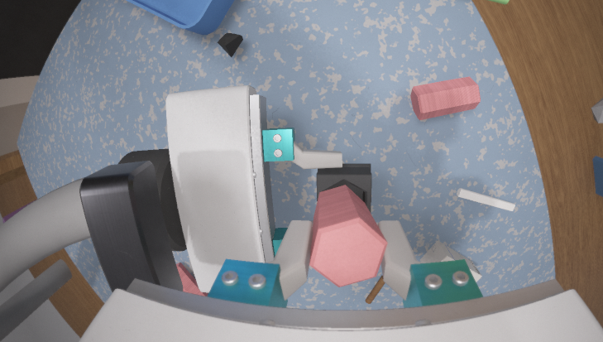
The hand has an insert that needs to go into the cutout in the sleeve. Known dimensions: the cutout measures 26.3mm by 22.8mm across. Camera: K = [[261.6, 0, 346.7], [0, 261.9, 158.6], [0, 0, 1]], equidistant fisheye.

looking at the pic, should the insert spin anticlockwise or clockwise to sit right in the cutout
anticlockwise

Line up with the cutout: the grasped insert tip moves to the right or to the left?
Right

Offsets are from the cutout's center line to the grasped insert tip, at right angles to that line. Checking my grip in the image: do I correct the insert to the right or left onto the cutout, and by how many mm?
Right, 2.6 mm

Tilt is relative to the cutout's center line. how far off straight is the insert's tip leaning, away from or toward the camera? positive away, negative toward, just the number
+4°

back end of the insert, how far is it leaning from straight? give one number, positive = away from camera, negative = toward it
-4°

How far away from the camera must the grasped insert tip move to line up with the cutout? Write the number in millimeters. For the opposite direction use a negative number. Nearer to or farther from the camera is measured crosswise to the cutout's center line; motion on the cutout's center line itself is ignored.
1.9

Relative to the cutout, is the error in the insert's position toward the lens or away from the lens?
Toward the lens

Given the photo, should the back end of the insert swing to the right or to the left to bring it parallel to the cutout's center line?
Left

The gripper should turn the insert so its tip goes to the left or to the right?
So the tip goes to the right.
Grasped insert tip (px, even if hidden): (338, 209)
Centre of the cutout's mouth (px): (344, 204)
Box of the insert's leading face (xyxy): [316, 187, 360, 229]
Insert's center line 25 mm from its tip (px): (342, 227)
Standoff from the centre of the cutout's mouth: 12.5 mm
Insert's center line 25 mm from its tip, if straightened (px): (337, 231)
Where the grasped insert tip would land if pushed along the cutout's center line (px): (339, 200)
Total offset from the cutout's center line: 3.2 mm
